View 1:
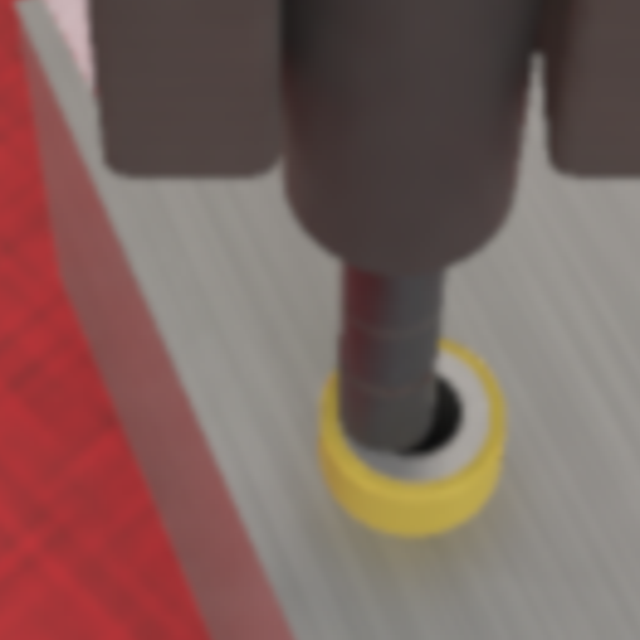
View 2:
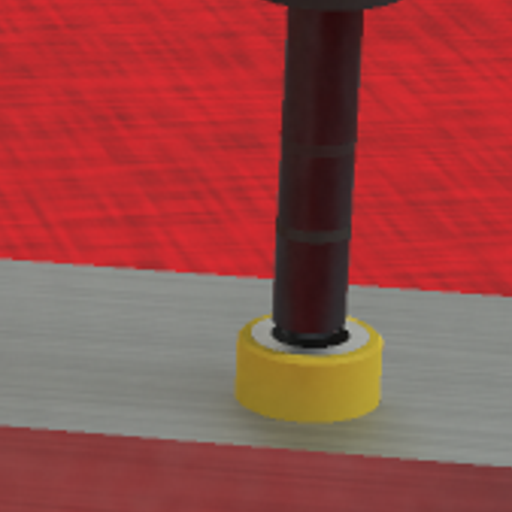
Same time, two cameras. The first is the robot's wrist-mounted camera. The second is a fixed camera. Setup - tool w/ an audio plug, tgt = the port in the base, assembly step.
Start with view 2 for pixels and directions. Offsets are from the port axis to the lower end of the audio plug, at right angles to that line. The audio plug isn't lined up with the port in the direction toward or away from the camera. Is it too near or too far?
Too near
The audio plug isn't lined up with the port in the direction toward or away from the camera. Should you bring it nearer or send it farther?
Farther
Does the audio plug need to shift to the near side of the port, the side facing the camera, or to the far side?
far
